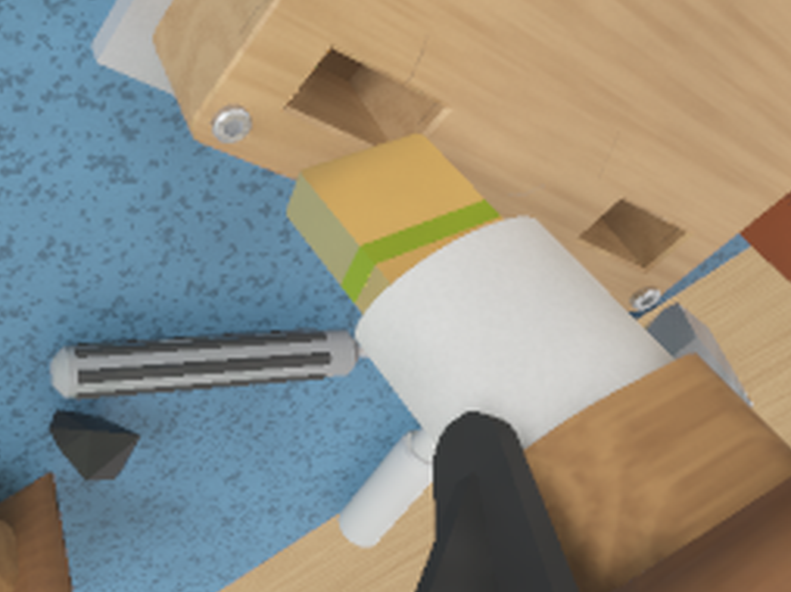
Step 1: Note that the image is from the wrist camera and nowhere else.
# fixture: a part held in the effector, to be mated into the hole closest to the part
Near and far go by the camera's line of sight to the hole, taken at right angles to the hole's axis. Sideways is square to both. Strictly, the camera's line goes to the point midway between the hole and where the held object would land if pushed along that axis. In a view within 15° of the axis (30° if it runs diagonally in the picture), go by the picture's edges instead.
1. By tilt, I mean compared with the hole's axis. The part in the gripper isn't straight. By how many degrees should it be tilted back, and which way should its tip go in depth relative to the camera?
16°, tip away from the camera

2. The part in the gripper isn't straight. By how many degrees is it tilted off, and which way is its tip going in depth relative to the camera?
16°, tip toward the camera

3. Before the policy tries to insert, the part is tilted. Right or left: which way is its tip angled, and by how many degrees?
Left, 8 degrees

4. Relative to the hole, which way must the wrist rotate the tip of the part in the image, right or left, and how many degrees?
Right, 8 degrees

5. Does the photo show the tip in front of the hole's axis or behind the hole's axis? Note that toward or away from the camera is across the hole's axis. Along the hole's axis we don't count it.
behind

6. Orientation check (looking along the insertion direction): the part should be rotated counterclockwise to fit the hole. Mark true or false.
False

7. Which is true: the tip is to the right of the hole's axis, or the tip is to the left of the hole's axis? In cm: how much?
left, 0.73 cm

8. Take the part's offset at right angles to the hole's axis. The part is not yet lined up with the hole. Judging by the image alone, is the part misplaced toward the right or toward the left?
Toward the left

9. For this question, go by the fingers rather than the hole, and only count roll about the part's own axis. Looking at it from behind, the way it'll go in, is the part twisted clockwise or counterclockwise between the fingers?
counterclockwise

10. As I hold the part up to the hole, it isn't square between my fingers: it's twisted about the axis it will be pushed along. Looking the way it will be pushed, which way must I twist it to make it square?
Clockwise

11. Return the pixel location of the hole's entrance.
(370, 109)

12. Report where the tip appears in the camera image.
(352, 170)

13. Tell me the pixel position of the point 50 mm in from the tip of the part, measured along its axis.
(574, 428)

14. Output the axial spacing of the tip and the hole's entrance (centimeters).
0.57 cm

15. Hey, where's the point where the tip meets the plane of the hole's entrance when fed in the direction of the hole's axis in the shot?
(338, 149)

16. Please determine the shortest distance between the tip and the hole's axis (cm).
0.81 cm
